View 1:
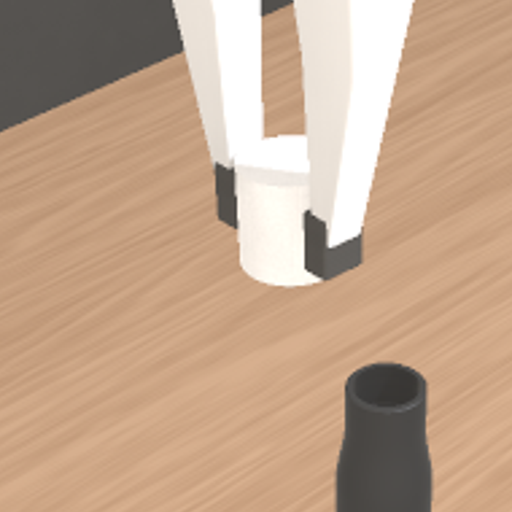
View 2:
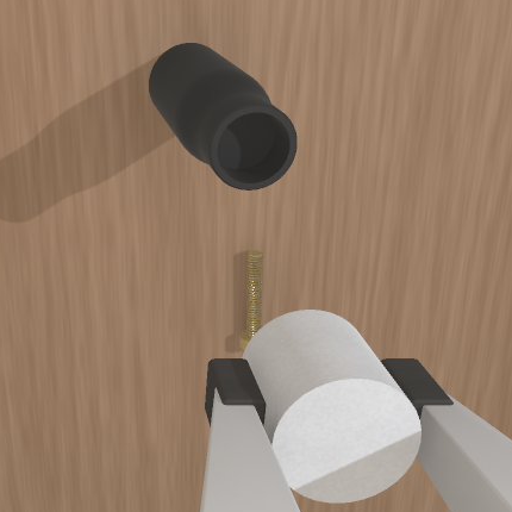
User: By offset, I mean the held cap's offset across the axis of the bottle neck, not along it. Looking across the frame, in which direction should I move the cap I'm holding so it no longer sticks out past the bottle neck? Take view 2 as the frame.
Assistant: To the right.

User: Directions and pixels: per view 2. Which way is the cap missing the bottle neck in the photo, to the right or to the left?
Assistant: It's missing it to the left.

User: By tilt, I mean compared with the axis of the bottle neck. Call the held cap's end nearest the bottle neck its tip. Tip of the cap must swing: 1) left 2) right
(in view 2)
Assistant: 1

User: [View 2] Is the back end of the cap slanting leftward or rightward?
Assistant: It slants leftward.

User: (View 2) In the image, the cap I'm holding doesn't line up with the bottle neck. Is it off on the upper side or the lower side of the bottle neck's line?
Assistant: lower
